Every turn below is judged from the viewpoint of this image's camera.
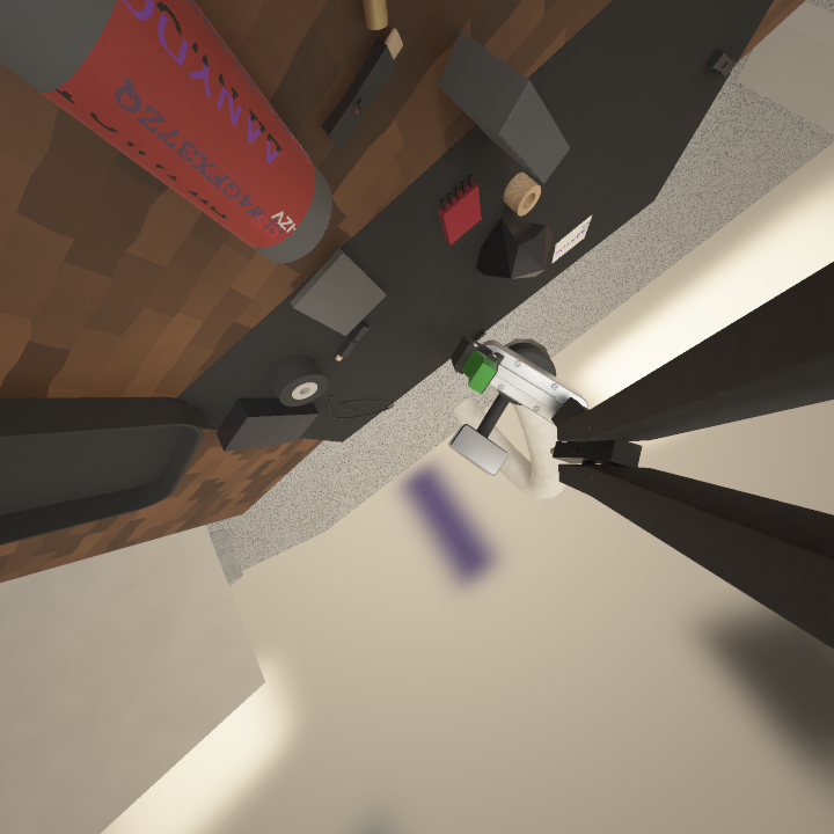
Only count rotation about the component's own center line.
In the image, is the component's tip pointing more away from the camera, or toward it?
away
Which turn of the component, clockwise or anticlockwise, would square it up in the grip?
anticlockwise
